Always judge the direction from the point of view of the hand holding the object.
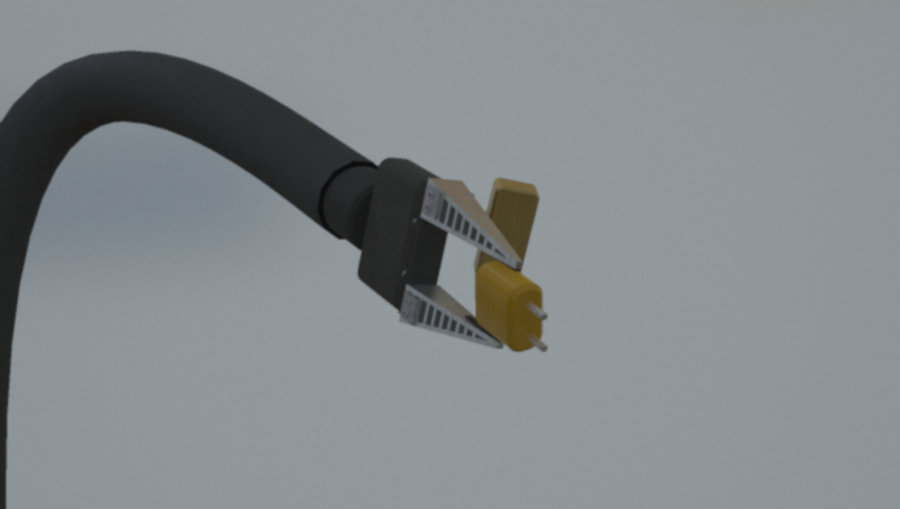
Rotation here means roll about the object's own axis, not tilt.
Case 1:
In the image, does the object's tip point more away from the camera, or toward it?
Toward
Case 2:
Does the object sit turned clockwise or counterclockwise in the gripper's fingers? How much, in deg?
Clockwise, 16 degrees
